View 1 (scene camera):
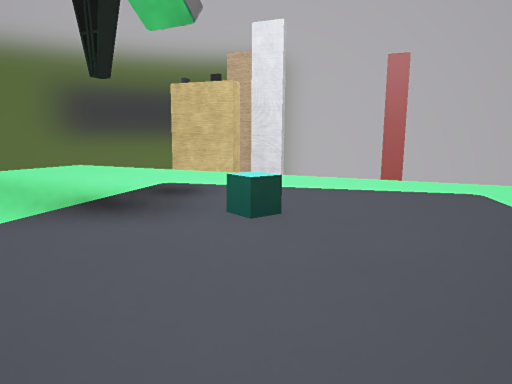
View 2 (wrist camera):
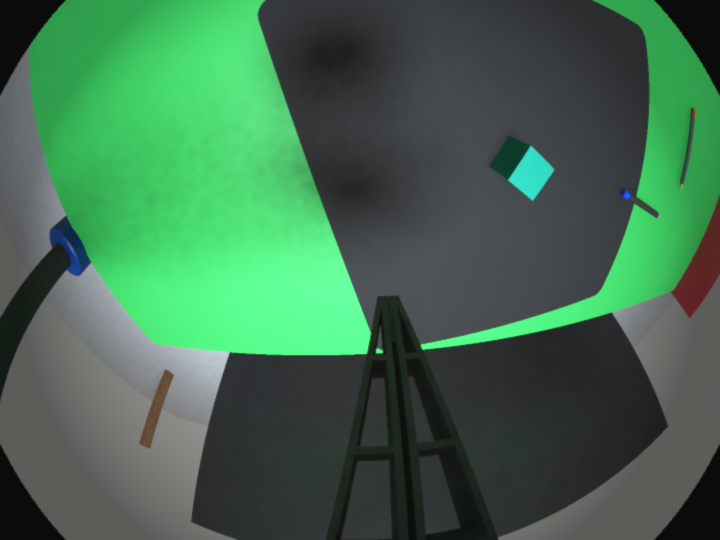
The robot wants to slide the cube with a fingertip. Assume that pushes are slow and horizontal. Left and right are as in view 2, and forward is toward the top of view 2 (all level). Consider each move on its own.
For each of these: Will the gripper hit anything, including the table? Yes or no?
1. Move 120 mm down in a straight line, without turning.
Yes
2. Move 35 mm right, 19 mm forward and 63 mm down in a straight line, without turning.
No
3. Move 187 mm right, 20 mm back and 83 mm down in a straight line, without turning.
No
